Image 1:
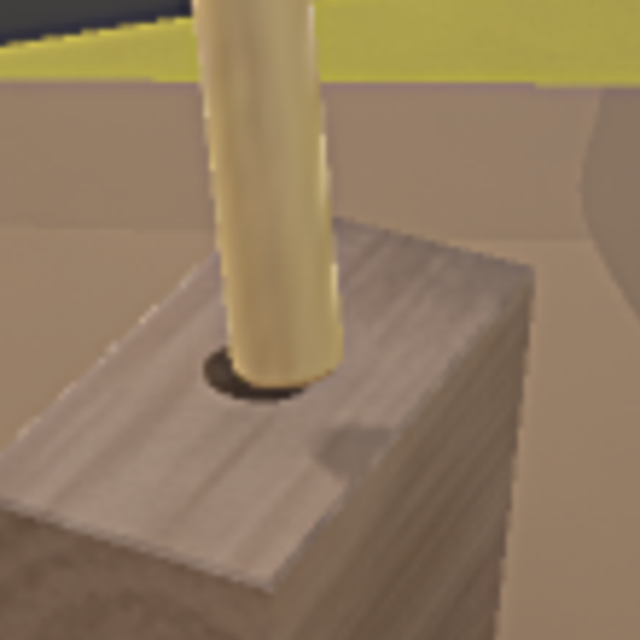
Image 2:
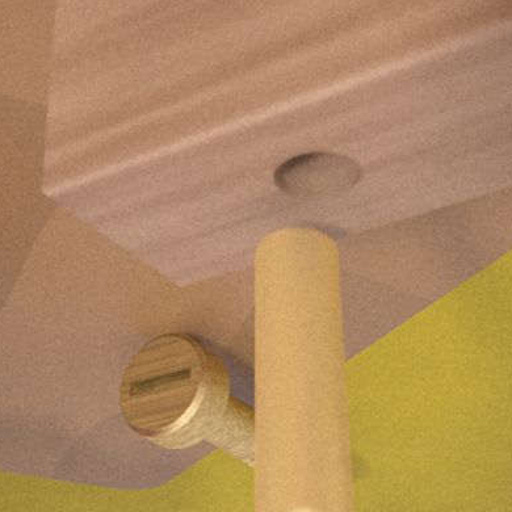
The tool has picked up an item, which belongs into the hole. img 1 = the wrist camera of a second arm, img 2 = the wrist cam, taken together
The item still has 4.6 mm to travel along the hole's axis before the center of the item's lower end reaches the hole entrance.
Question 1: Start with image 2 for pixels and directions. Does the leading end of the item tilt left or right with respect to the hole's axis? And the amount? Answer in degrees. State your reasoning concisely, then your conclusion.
Leading end at (296, 248)
20 mm back along its center line: (301, 404)
If it were straight, that would be at (305, 424)
The difference has a component of 2.7 px left
At about 10.07 px/mm, that's 2.7 / 10.07 = 0.3 mm
Its rear end leans asin(0.3 / 20) = 1° that way, so its leading end points right
So: 1° right

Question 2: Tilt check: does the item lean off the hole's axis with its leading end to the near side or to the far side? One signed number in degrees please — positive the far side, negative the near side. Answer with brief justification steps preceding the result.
If it were straight, the item would be seen about 62° from end-on
It's seen about 49° from end-on
Its rear end leans 62 - 49 = 13° to the near side, so its leading end points to the far side
So: +13

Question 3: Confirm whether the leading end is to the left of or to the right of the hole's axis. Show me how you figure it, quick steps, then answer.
Leading end at (296, 248), hole at (317, 176)
Gap along the axis ≈ 4.6 mm
Pushed straight in, it lands at (294, 211)
Its miss has a component of 25.0 px left
Scale that way ≈ 9.18 px/mm
Offset = 25.0 / 9.18 = 2.7 mm
So: left

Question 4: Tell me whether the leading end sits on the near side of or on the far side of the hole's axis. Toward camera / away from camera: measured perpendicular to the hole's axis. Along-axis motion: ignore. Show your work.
Image 2: leading end at (296, 248), hole at (317, 176)
Image 1: leading end at (289, 371), hole at (258, 372)
Let g be the gap along the axis, d the offset away from image 2's camera, and s the offset to the right in image 2
s ≈ -2.7 mm
In image 2 it looks 7.8 mm out along the axis: 0.85 g + 0.52 d + 0.01 s = 7.8
In image 1 it looks 0.2 mm out along the axis: 0.86 g - 0.4 d + 0.32 s = 0.2
Solving: g = 4.7 mm, d = 7.4 mm
So: far side
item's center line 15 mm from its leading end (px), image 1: (271, 191)
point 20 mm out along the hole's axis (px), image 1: (269, 154)
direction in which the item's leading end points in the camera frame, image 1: [0.10, 0.92, 0.39]
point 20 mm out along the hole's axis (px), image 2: (328, 349)
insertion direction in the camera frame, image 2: [-0.01, -0.83, 0.56]
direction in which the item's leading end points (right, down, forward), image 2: [0.02, -0.69, 0.72]
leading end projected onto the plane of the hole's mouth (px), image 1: (286, 420)

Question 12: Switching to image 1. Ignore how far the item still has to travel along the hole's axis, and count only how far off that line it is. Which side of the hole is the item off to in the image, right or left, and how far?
Right, 2.5 mm

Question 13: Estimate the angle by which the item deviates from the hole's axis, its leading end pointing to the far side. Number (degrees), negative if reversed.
-9

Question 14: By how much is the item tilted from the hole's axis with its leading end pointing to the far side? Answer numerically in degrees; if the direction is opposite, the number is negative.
-9
